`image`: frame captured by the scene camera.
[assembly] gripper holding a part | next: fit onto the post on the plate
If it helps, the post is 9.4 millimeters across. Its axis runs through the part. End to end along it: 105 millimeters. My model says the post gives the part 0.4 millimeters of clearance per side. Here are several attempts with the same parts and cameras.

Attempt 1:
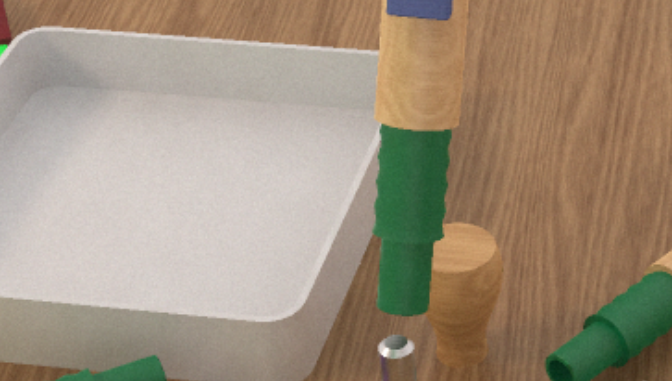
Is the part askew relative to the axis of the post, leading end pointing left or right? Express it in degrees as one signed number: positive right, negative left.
-9

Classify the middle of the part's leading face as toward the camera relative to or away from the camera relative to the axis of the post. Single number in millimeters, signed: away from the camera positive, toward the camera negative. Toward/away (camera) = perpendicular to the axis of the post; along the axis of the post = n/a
4

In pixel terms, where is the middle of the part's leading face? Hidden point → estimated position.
(402, 307)

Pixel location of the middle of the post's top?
(395, 342)

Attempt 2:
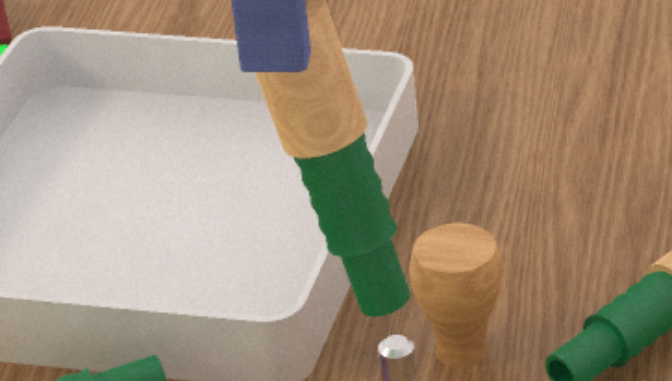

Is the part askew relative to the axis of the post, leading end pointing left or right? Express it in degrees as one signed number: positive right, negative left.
12

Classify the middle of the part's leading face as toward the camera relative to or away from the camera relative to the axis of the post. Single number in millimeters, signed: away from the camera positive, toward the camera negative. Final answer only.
0

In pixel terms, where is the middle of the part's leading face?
(385, 302)

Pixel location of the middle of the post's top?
(395, 342)

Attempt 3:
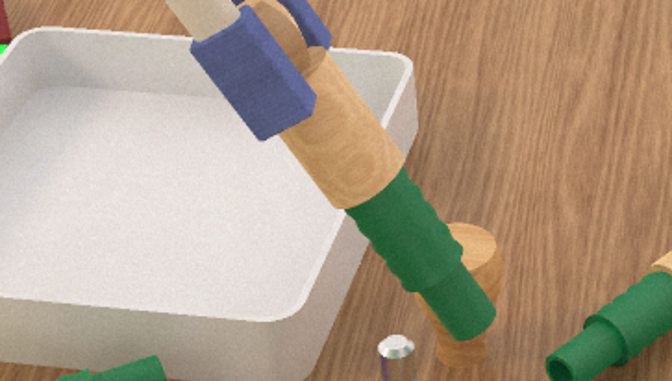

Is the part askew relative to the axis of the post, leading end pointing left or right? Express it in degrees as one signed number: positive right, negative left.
28

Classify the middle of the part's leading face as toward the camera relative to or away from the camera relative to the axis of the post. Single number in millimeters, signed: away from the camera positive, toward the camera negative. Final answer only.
-3

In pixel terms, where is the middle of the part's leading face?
(474, 323)

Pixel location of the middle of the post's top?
(395, 342)

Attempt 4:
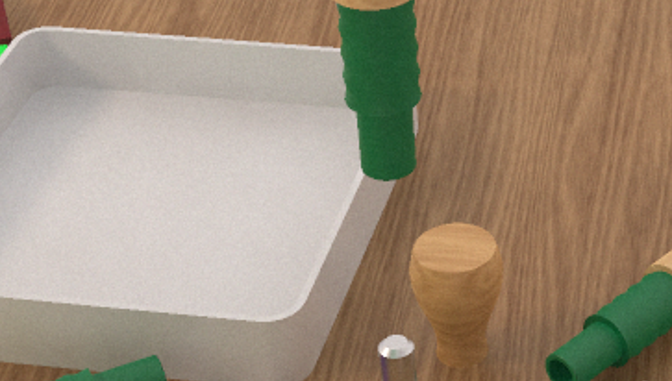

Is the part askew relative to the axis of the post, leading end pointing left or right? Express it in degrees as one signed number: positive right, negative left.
-1

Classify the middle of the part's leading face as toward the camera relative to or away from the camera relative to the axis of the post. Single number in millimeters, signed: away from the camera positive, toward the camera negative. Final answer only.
1

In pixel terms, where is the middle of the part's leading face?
(388, 166)

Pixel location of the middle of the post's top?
(395, 342)

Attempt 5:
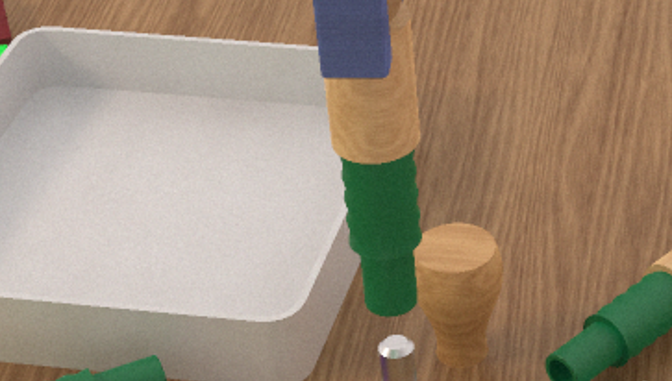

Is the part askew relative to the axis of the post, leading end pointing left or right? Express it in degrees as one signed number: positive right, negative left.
0

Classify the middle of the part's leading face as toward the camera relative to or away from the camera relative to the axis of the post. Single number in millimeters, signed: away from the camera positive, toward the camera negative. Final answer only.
0

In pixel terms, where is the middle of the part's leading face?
(391, 301)

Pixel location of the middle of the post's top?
(395, 342)
